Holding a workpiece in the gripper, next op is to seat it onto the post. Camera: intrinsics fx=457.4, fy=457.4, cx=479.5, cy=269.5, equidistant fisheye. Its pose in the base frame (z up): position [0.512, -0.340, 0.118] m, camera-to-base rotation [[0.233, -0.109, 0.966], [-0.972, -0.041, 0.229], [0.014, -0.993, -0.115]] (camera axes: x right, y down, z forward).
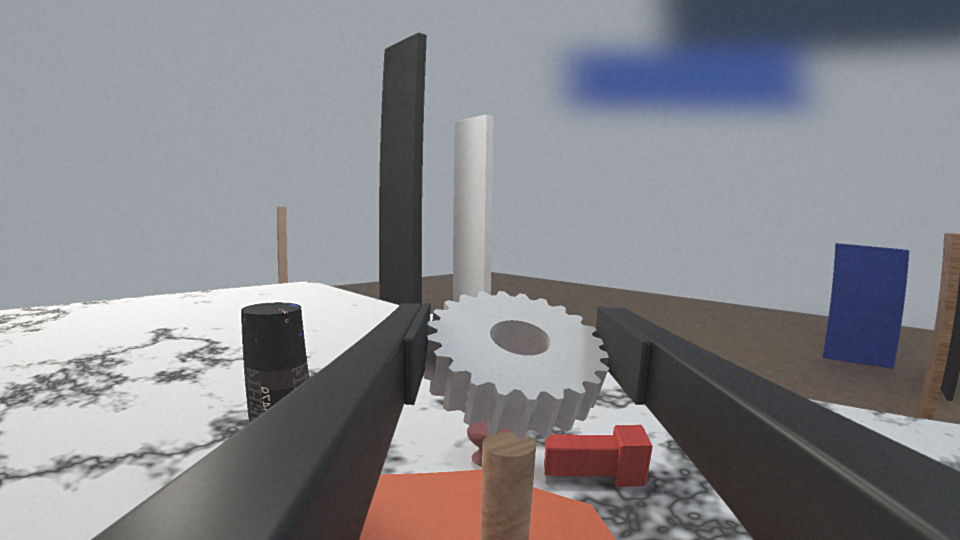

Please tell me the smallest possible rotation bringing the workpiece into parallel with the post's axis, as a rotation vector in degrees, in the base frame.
[-12, 16, 0]
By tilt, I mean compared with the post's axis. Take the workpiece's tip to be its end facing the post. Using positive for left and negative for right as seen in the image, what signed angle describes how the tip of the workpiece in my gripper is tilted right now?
9°
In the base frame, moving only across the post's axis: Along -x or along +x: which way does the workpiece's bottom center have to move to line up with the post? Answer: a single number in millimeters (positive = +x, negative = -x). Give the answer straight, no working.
-3.3
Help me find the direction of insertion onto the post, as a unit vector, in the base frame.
[0.00, 0.00, -1.00]
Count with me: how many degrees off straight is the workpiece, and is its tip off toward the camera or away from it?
18 degrees, away from the camera.
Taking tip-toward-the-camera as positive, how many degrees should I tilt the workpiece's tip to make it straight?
18 degrees
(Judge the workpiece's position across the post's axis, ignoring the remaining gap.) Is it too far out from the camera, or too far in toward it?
Too far out from the camera, 3.4 mm.
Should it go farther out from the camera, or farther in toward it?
Farther in toward the camera, 3.4 mm.
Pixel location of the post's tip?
(509, 443)
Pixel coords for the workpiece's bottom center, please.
(511, 374)
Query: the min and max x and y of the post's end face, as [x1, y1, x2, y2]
[482, 431, 536, 456]
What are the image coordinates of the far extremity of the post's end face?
(509, 431)
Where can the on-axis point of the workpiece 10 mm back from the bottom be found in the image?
(519, 342)
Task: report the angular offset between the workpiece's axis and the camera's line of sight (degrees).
53
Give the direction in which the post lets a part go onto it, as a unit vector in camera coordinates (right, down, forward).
[-0.01, 0.99, 0.12]
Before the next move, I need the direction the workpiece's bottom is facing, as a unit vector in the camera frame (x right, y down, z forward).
[-0.15, 0.89, 0.43]
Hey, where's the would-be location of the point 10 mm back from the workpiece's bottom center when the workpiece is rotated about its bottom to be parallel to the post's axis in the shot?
(512, 336)
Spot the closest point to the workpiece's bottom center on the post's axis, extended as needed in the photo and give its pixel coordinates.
(511, 378)
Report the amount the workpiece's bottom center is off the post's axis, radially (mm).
3.4
